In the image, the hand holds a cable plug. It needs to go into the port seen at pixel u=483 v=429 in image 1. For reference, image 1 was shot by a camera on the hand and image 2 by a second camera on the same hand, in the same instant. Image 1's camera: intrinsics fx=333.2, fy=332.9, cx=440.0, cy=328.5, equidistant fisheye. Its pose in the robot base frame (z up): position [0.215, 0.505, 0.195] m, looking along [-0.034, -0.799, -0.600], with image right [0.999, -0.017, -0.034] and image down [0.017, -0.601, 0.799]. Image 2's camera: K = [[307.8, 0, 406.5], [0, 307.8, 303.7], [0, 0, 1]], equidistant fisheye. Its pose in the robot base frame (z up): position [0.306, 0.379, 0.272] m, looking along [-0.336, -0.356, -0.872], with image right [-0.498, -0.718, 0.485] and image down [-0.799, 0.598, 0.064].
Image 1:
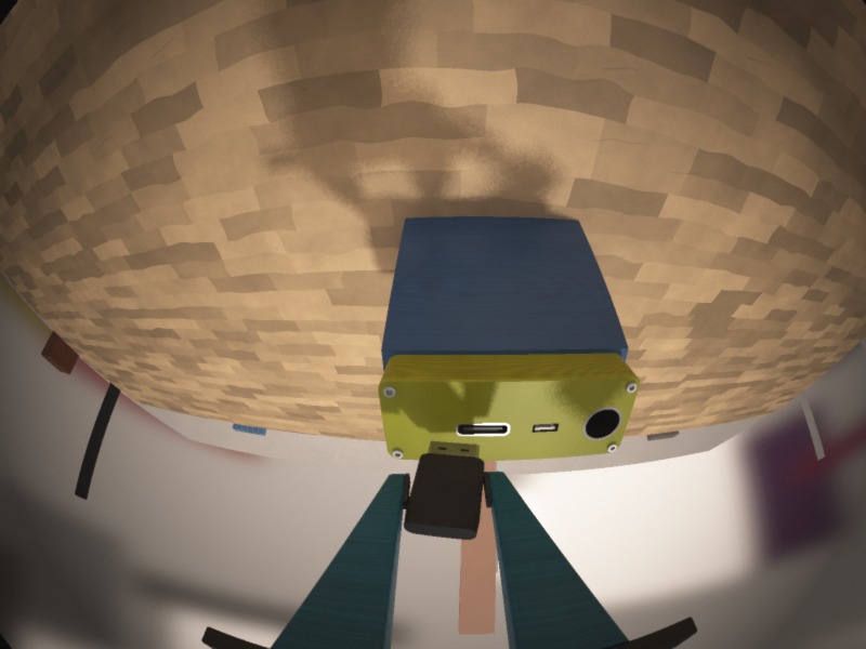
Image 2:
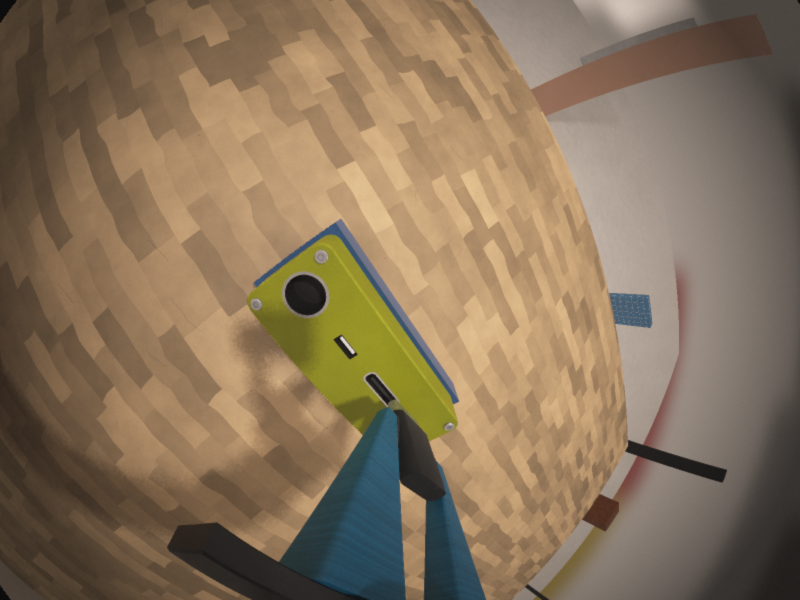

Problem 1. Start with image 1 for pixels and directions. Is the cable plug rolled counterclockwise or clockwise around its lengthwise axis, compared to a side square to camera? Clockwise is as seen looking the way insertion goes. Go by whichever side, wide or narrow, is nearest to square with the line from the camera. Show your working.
Across its tip, its midline runs from (430, 443) to (479, 447)
Square to the camera, that would run from (430, 442) to (479, 449)
So it's rolled about 7° counterclockwise
Answer: Counterclockwise
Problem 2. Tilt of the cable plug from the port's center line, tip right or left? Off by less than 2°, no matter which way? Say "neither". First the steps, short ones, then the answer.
Tip at (454, 446)
30 mm back along its center line: (445, 502)
If it were straight, that would be at (452, 499)
The difference has a component of 8.3 px left
At about 2.66 px/mm, that's 8.3 / 2.66 = 3.1 mm
Its rear end leans asin(3.1 / 30) = 6° that way, so its tip points right
Answer: Right
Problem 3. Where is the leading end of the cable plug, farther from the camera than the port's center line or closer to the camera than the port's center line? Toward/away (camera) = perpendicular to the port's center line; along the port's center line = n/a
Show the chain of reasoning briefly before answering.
Image 1: tip at (454, 446), port at (483, 429)
Image 2: tip at (403, 413), port at (382, 391)
Let g be the gap along the axis, d the offset away from image 1's camera, and s the offset to the right in image 1
s ≈ -12.7 mm
In image 1 it looks 6.3 mm out along the axis: 0.65 g + 0.76 d + 0.05 s = 6.3
In image 2 it looks 11.1 mm out along the axis: 0.61 g - 0.47 d - 0.64 s = 11.1
Solving: g = 7.2 mm, d = 3.0 mm
Answer: Farther
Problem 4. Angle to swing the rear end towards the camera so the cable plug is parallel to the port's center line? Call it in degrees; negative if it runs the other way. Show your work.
Tip at (454, 446)
30 mm back along its center line: (445, 502)
If it were straight, that would be at (452, 499)
The difference has a component of 3.8 px farther from the camera
At about 1.55 px/mm, that's 3.8 / 1.55 = 2.5 mm
Its rear end leans asin(2.5 / 30) = 5° that way, so its tip points closer to the camera
Answer: 5
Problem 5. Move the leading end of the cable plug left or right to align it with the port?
Right
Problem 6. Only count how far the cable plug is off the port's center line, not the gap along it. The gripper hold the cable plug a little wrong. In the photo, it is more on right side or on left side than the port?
Left side
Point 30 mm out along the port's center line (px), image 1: (486, 479)
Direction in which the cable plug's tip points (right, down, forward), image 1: [0.15, -0.47, 0.87]
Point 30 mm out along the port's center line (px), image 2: (382, 435)
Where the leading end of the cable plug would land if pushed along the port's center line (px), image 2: (402, 404)
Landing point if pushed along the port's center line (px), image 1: (455, 435)
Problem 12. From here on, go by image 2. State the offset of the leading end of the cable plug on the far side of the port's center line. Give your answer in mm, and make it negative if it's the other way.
9.0
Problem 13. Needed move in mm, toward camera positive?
9.0 mm
